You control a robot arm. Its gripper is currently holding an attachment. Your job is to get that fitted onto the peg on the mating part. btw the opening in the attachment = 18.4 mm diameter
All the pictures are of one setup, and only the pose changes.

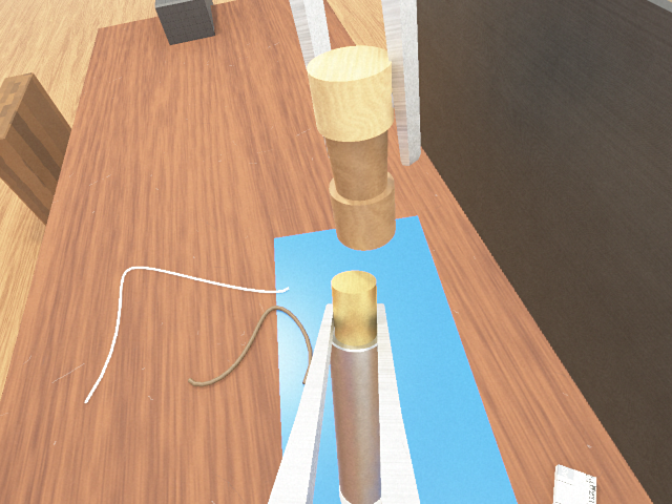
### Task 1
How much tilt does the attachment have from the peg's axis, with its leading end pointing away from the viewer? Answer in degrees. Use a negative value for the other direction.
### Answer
19.5
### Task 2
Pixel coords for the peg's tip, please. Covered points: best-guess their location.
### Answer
x=353, y=281
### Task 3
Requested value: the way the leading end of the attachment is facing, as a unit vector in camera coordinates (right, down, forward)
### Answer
[0.12, 0.69, 0.71]

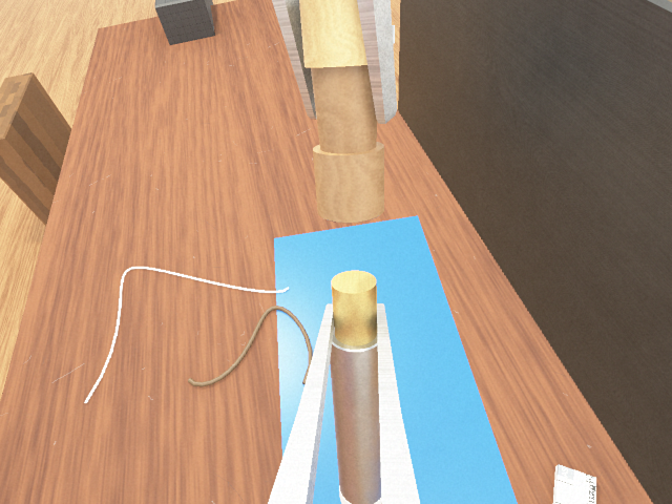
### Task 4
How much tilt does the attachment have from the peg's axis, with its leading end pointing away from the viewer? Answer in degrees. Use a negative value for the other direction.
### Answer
0.0
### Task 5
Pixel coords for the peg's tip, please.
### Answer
x=353, y=281
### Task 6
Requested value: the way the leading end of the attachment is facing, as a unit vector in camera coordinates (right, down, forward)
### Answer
[0.05, 0.90, 0.44]

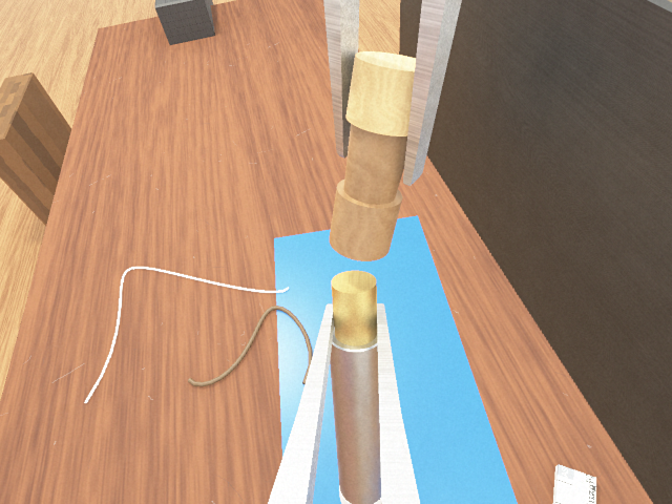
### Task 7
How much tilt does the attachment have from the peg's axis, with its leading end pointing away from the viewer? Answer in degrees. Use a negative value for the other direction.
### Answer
8.7
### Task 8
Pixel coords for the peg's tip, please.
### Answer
x=353, y=281
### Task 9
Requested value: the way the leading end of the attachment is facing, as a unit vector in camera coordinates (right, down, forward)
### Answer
[-0.13, 0.81, 0.57]

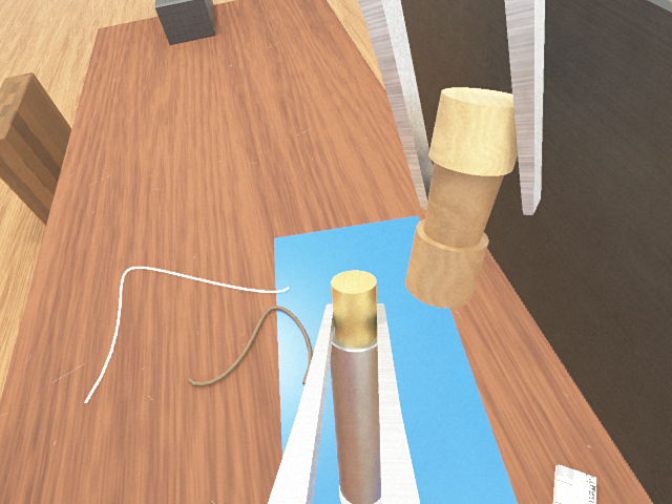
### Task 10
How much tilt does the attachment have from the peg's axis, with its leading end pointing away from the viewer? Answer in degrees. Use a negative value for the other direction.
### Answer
4.6
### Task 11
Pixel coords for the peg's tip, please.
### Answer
x=353, y=281
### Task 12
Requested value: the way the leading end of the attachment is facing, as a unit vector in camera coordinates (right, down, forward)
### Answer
[-0.08, 0.85, 0.52]

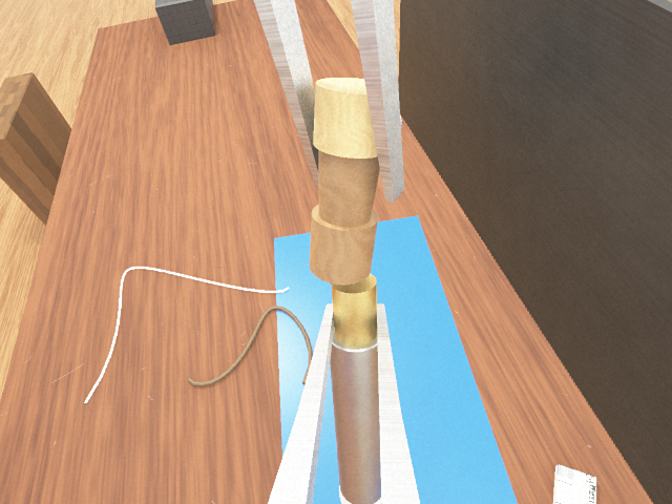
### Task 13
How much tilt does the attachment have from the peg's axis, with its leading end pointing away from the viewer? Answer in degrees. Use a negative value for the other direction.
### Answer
5.8
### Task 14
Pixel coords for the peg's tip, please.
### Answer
x=353, y=281
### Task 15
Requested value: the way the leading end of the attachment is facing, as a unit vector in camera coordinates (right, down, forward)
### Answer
[-0.07, 0.85, 0.53]

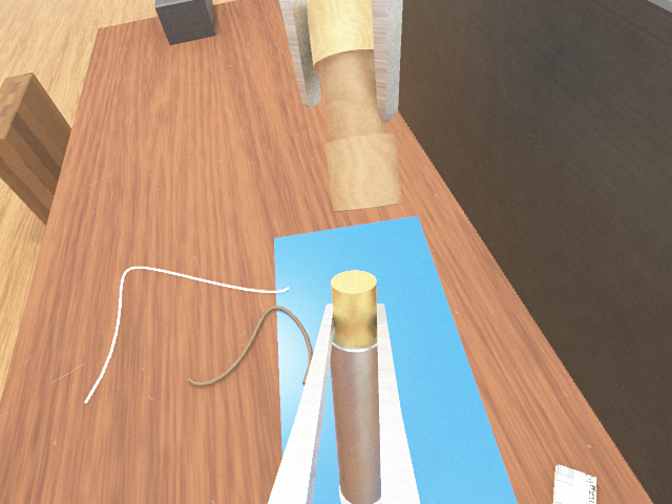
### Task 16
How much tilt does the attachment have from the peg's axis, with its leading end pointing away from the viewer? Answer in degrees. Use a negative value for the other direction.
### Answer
-18.2
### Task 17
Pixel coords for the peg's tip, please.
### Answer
x=353, y=281
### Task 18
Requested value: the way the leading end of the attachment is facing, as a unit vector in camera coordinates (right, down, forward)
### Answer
[0.12, 0.98, 0.13]

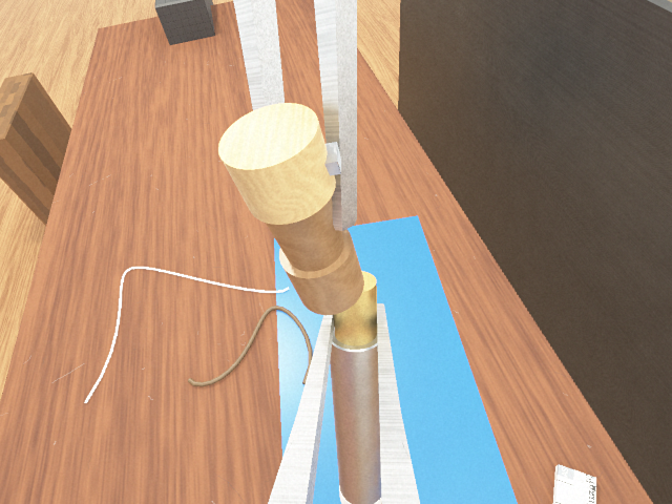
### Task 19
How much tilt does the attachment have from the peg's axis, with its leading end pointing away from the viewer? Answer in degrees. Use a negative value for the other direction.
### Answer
24.9
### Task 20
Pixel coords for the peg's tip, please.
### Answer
x=353, y=281
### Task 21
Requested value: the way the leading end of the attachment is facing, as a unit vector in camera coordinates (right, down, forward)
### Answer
[0.22, 0.61, 0.76]

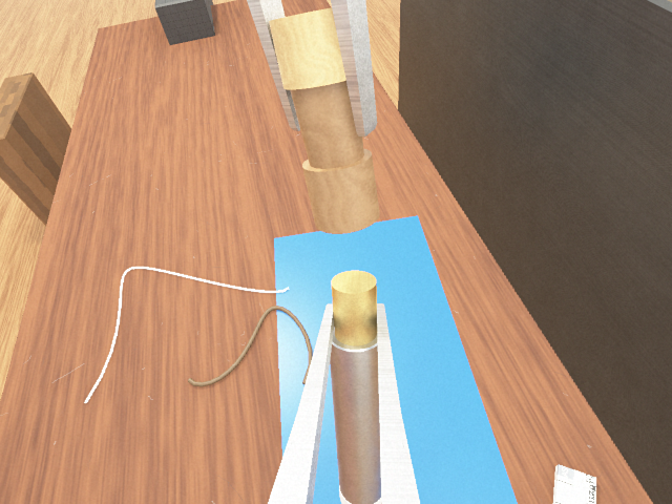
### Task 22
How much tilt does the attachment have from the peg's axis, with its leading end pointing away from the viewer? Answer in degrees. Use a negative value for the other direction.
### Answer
3.1
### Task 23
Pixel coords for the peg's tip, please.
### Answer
x=353, y=281
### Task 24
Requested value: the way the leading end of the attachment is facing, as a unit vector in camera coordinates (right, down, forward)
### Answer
[0.17, 0.86, 0.48]
